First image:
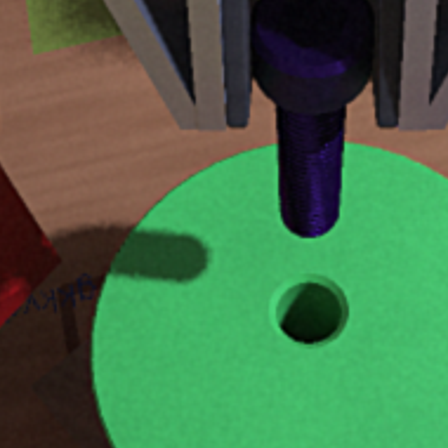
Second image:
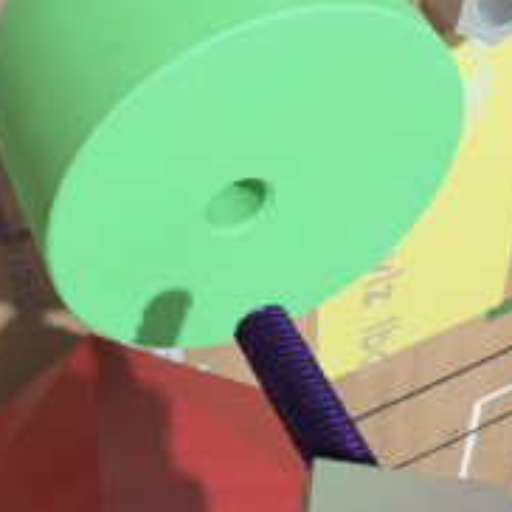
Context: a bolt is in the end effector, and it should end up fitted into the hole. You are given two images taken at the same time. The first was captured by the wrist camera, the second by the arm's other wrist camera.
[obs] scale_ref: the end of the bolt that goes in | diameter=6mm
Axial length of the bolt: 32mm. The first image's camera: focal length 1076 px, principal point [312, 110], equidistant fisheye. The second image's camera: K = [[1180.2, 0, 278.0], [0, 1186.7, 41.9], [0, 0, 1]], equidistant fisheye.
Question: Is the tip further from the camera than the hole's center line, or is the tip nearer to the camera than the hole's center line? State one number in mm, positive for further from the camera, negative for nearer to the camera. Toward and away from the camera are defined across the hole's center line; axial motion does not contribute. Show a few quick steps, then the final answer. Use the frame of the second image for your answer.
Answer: The second image: tip at [259, 323], hole at [239, 208]
The first image: tip at [309, 212], hole at [308, 310]
Let g be the gap along the axis, d the offset away from the second image's camera, and s the offset to the right in the second image
s ≈ -4.1 mm
In the second image it looks 10.7 mm out along the axis: 0.8 g + 0.6 d + 0.01 s = 10.7
In the first image it looks 0.1 mm across the axis (right is positive): -0.87 d + 0.5 s = 0.1
Solving: g = 15.3 mm, d = -2.5 mm
Answer: -2.5
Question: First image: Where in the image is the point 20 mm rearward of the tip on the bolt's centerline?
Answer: [311, 107]
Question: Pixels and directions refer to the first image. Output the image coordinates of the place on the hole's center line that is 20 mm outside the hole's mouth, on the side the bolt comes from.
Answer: [308, 237]
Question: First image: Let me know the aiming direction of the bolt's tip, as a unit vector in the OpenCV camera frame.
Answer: [-0.01, 0.51, 0.86]
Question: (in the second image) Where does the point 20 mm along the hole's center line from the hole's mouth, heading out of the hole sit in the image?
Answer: [323, 348]
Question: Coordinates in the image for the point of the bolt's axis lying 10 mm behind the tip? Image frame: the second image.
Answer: [305, 401]
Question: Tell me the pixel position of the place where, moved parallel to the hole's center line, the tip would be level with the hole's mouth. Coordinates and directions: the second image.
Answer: [198, 215]
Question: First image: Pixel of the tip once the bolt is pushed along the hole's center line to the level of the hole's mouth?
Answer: [309, 270]
